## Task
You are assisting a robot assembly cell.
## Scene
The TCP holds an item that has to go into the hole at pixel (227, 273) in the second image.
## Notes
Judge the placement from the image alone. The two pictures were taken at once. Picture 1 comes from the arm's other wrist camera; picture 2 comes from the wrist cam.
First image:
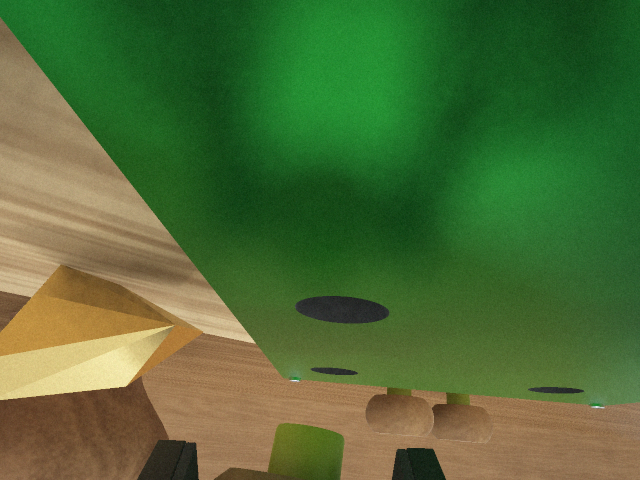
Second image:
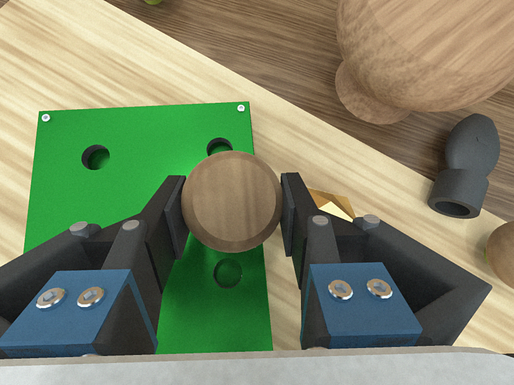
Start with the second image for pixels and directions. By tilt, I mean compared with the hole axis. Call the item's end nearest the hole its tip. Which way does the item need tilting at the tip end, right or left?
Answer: Right
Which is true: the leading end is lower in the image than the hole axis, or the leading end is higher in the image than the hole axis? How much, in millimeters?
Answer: higher, 34.3 mm
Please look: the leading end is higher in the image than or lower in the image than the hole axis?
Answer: higher
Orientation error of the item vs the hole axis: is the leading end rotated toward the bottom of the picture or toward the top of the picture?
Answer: up
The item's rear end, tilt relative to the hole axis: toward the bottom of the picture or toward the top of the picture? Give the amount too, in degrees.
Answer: down, 7.4°
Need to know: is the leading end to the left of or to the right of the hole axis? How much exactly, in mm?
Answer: right, 1.5 mm
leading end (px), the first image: (310,431)
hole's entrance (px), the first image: (341,311)
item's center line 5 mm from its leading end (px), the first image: (306,456)
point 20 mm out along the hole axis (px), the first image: (333,447)
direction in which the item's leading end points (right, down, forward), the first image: [0.16, -0.82, 0.55]
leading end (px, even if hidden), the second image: (230,203)
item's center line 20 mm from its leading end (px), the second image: (233,201)
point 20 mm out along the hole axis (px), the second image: (225,277)
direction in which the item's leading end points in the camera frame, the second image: [-0.15, 0.10, 0.98]
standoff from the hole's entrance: 18.2 mm
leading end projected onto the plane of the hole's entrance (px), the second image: (231,209)
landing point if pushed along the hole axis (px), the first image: (317,348)
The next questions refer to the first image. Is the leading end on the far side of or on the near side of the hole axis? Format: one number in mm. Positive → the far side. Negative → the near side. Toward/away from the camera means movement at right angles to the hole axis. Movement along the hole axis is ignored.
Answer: +34.0
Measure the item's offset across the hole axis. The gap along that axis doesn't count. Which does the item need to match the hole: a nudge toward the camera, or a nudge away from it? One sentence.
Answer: It needs a nudge toward the camera.
